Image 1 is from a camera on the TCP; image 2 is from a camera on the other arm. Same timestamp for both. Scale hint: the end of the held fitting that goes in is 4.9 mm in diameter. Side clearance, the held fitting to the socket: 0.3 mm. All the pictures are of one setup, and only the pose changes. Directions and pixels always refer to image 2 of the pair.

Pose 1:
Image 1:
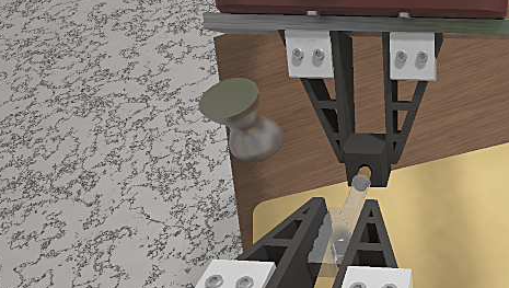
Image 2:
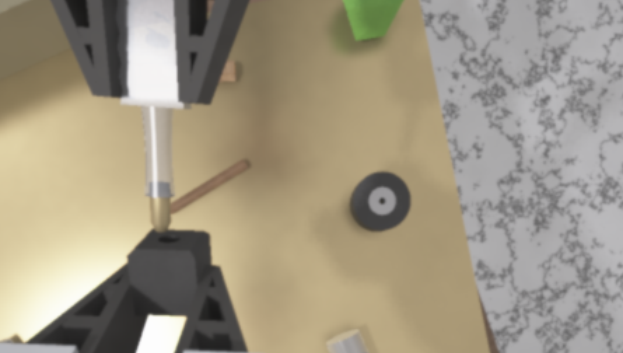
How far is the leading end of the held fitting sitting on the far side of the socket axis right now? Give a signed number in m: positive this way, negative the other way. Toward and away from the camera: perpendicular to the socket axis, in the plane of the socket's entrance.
-0.0016
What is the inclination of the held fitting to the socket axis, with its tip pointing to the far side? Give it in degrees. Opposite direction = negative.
-6.6
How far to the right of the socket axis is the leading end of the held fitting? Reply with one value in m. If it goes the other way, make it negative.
-0.0017
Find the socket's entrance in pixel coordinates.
(169, 239)
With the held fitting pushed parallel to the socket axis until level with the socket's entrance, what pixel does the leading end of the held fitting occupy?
(162, 241)

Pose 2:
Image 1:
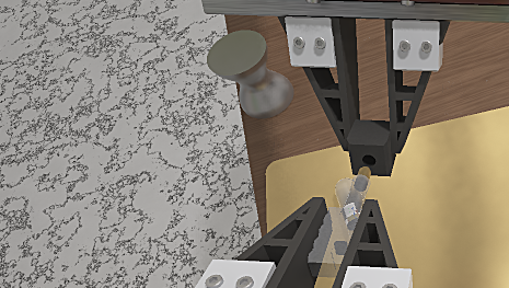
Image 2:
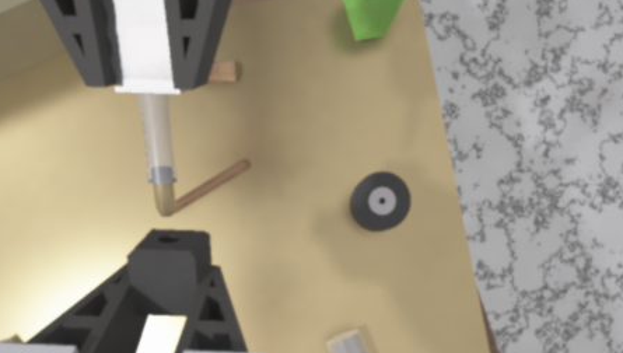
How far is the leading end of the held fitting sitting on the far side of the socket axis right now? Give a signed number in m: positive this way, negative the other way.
0.0000
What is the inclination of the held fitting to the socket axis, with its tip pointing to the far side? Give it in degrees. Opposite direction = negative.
0.0
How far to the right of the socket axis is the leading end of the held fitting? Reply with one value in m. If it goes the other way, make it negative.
0.0000
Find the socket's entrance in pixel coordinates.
(169, 239)
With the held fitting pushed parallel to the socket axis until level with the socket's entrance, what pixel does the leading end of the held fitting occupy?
(169, 239)

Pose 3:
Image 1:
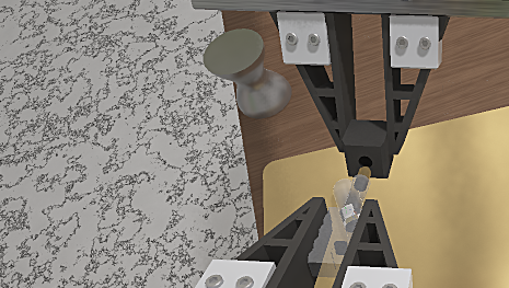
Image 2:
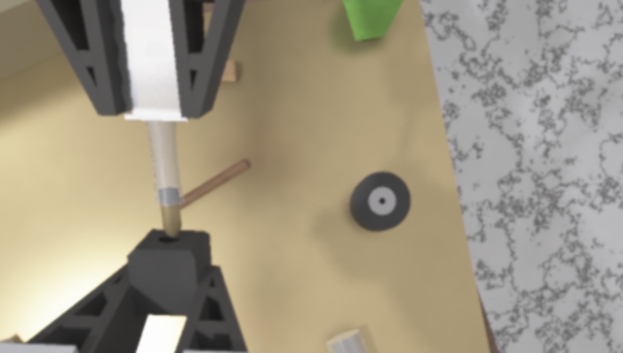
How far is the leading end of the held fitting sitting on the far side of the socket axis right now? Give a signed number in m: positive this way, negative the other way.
0.0031
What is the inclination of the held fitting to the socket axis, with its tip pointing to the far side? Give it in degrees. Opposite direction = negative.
0.0
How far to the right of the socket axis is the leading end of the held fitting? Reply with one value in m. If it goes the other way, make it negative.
0.0011
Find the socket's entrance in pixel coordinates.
(169, 239)
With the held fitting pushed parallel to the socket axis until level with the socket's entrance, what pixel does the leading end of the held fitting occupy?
(173, 234)

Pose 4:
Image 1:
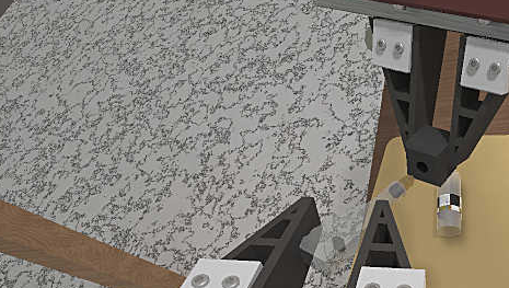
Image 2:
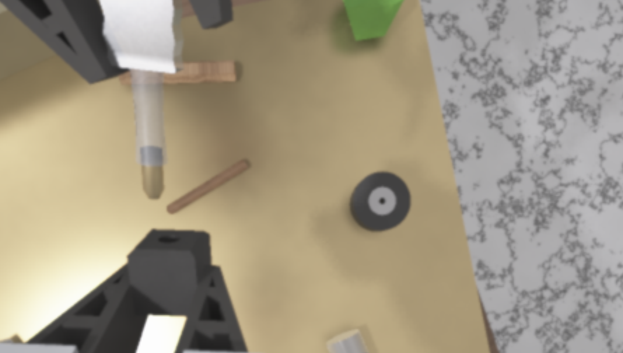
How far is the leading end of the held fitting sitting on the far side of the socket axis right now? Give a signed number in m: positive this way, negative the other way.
-0.0021
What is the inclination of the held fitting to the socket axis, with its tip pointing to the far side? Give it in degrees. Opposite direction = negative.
4.3
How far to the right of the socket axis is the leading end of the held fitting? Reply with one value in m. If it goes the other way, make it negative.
-0.0025
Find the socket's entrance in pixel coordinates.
(169, 239)
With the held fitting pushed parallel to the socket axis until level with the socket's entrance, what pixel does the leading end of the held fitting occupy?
(159, 242)

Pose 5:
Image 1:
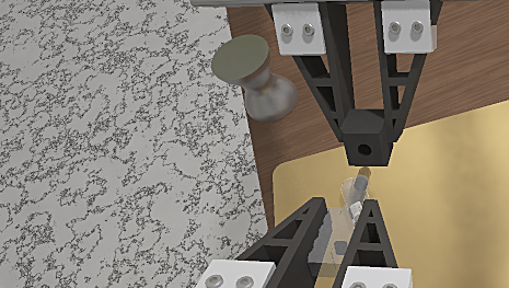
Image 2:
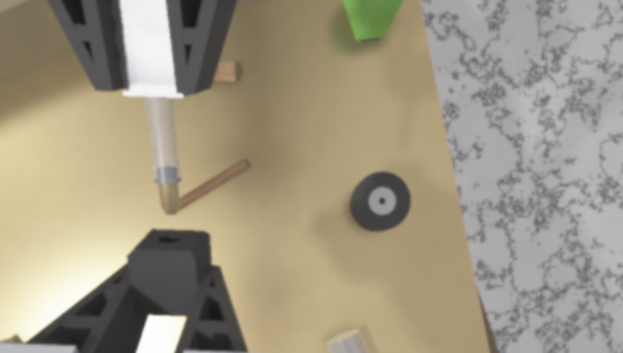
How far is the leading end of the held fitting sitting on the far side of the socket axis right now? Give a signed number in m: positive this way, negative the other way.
0.0058
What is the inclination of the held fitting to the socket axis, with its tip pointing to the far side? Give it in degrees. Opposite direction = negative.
0.0
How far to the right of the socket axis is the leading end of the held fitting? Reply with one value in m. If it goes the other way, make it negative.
0.0012
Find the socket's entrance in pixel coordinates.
(169, 239)
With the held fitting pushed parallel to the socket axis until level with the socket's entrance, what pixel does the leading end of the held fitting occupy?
(173, 231)

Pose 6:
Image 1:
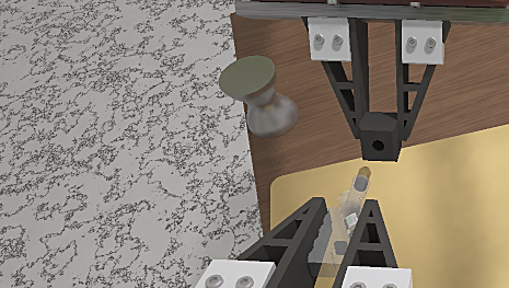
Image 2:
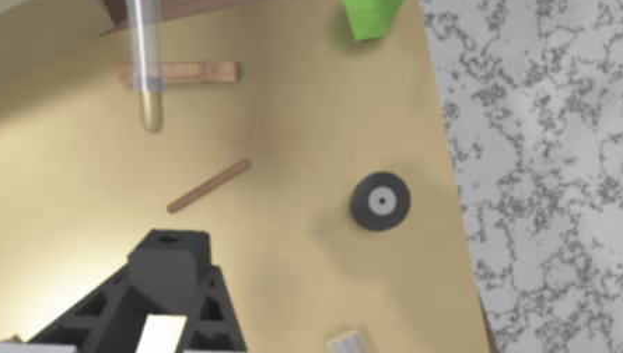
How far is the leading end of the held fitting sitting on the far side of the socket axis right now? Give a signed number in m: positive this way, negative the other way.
-0.0029
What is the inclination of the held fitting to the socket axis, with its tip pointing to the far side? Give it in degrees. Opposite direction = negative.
-4.4
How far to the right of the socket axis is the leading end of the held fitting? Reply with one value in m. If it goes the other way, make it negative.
-0.0009
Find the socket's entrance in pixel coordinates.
(169, 239)
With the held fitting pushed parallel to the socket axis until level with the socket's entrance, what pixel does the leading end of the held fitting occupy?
(166, 243)
